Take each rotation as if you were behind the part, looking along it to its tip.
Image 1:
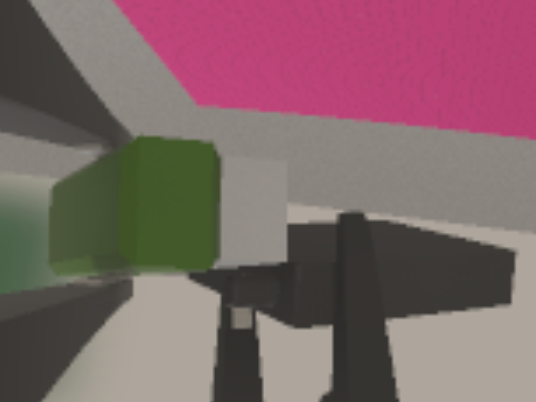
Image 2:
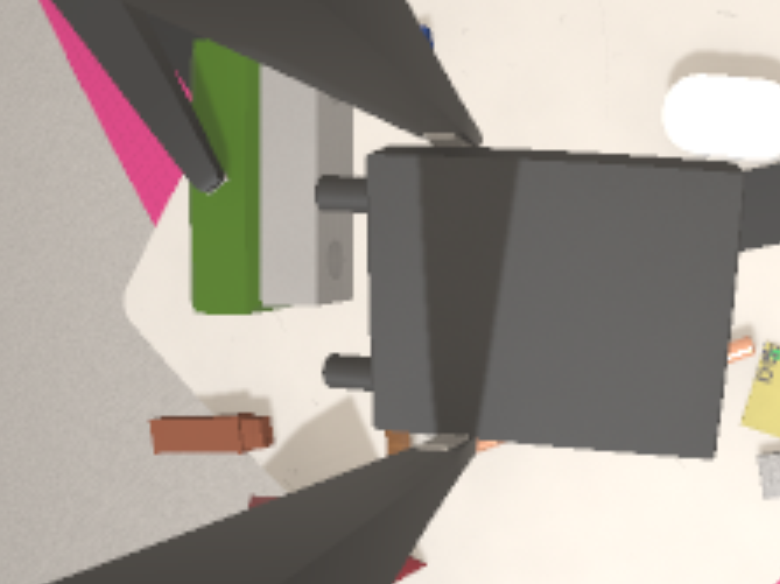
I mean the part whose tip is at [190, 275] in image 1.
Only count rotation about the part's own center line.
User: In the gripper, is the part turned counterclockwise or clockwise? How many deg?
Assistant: counterclockwise, 17 degrees
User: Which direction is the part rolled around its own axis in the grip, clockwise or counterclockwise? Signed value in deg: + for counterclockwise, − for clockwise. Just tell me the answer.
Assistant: 17
